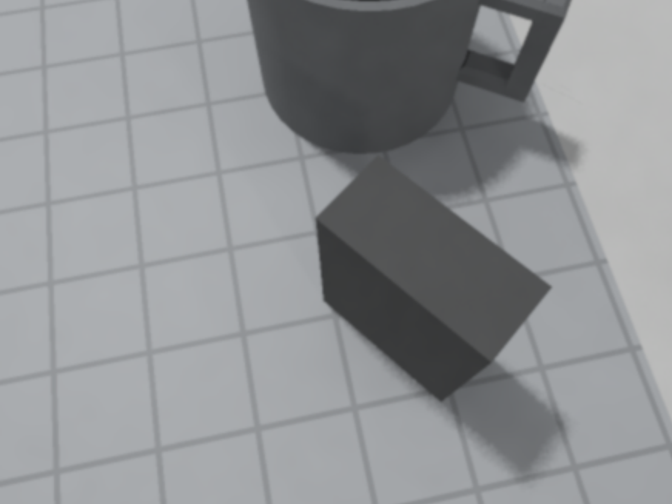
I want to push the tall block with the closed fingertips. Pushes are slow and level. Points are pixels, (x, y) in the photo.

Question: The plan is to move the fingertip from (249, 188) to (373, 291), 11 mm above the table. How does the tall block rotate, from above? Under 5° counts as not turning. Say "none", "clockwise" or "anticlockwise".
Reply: none

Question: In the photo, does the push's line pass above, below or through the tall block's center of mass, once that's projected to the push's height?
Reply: Through it

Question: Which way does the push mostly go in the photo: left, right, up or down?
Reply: right
